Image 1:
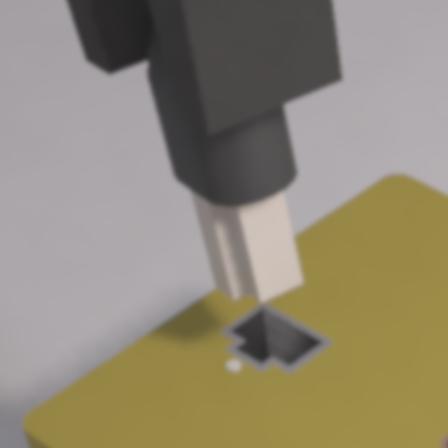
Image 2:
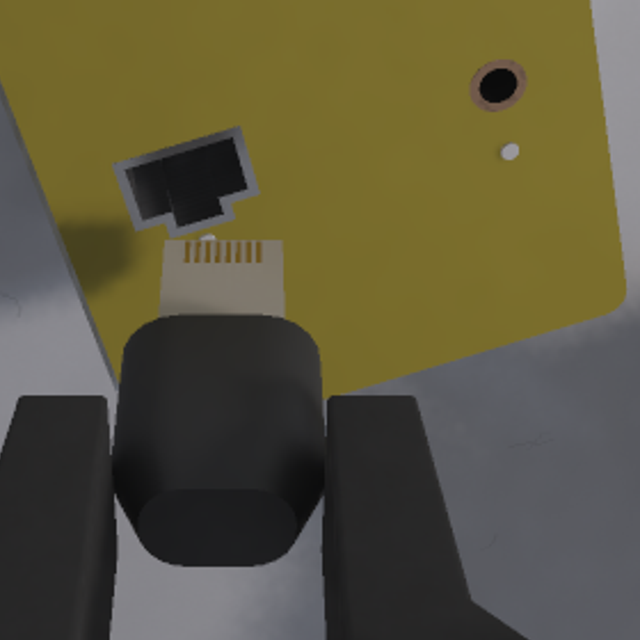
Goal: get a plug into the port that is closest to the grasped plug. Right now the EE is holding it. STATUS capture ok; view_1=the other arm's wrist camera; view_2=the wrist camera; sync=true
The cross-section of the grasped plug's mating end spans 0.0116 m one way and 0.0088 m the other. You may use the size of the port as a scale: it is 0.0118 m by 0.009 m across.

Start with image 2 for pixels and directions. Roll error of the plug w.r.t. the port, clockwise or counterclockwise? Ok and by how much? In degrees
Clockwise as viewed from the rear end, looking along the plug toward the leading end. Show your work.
Across its leading end, its midline runs from (165, 265) to (282, 265)
Matched to the port, that would run from (167, 276) to (280, 254)
So it's rolled about 14° clockwise
Answer: clockwise, 14°
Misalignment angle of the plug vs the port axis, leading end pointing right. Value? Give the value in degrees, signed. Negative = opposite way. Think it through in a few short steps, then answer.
Leading end at (223, 265)
30 mm back along its center line: (218, 483)
If it were straight, that would be at (278, 471)
The difference has a component of 61.4 px left
At about 12.04 px/mm, that's 61.4 / 12.04 = 5.1 mm
Its rear end leans asin(5.1 / 30) = 10° that way, so its leading end points right
Answer: 10
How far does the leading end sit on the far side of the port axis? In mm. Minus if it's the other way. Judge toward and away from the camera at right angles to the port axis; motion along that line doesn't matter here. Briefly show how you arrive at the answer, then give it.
Image 2: leading end at (223, 265), port at (187, 179)
Image 1: leading end at (260, 278), port at (276, 336)
Let g be the gap along the axis, d the offset away from image 2's camera, and s the offset to the right in image 2
s ≈ 1.5 mm
In image 2 it looks 9.2 mm out along the axis: 0.54 g + 0.84 d - 0.01 s = 9.2
In image 1 it looks 7.9 mm out along the axis: 0.77 g - 0.4 d - 0.49 s = 7.9
Solving: g = 12.7 mm, d = 2.8 mm
Answer: 2.8
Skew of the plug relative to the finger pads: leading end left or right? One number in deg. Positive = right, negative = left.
0
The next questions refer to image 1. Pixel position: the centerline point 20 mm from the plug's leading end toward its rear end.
(227, 139)
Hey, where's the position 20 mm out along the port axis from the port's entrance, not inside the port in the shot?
(263, 219)
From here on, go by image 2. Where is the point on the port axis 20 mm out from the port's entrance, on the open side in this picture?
(214, 289)
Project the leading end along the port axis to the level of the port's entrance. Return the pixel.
(205, 197)
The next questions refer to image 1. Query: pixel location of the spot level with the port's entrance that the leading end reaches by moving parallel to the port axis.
(268, 351)
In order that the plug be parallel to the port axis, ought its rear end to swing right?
yes
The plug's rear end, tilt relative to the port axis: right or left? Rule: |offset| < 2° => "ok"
left
